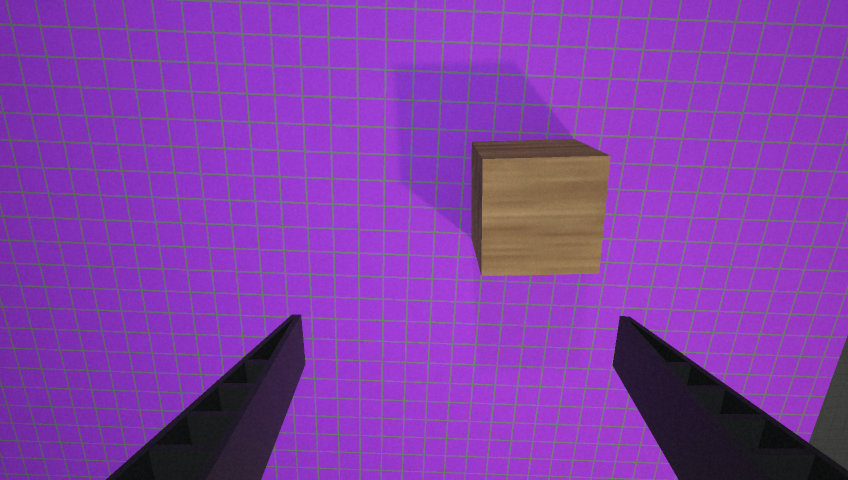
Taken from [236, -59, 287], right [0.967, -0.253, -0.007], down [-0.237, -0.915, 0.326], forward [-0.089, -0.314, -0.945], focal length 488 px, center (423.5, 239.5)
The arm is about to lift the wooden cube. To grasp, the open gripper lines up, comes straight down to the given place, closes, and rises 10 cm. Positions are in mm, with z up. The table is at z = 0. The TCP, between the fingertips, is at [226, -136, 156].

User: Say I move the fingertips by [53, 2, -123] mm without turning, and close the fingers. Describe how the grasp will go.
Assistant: It's held firmly, and lifts cleanly.

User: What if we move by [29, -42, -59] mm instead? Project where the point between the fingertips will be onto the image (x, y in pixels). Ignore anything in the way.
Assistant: [538, 337]

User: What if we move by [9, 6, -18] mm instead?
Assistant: [477, 290]

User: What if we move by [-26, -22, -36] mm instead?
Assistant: [401, 356]

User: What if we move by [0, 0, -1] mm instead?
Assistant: [459, 340]

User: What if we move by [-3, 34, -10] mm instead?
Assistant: [421, 230]

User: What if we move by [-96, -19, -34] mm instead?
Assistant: [230, 389]

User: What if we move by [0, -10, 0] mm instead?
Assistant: [467, 368]

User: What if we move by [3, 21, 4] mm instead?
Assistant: [455, 282]
